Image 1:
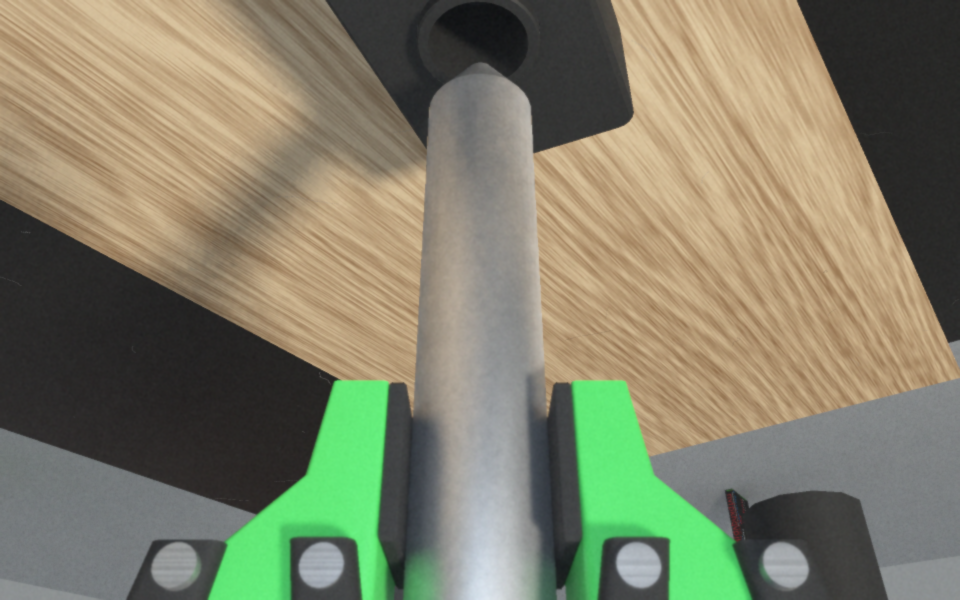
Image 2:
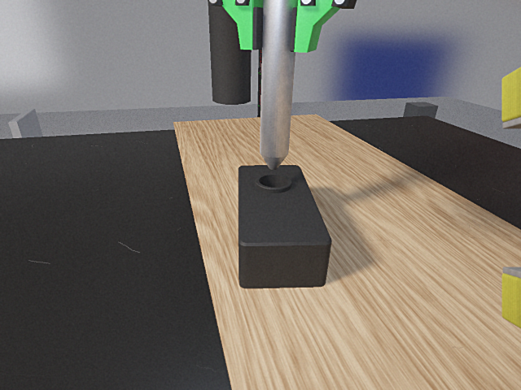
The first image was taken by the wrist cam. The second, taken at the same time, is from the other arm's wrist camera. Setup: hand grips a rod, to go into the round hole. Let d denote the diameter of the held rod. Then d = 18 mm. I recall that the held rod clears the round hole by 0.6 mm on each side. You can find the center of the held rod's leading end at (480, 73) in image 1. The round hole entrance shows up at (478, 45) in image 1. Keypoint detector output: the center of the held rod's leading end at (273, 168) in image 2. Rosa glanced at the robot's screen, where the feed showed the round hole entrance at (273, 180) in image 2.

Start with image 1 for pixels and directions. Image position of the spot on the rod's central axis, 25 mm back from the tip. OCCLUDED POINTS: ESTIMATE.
(480, 174)
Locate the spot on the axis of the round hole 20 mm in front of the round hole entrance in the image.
(478, 118)
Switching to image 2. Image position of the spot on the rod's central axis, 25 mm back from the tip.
(275, 130)
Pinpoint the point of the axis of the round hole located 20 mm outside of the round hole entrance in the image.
(274, 151)
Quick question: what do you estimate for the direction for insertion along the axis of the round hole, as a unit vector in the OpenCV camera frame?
[-0.02, 0.88, 0.47]
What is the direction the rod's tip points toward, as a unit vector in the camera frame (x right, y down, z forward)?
[-0.02, 0.88, 0.47]
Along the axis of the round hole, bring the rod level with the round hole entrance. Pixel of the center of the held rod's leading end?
(272, 181)
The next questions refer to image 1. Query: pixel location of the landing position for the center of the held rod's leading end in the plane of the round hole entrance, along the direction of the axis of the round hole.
(479, 42)
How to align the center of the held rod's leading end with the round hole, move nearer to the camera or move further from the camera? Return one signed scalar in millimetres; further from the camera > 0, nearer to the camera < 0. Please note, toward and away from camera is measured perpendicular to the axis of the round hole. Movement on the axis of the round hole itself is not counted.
0.8
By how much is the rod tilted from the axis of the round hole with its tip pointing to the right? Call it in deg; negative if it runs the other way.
0
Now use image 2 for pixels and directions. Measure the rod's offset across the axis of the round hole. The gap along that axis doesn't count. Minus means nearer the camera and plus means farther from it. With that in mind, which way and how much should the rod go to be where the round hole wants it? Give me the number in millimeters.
+0.6 mm
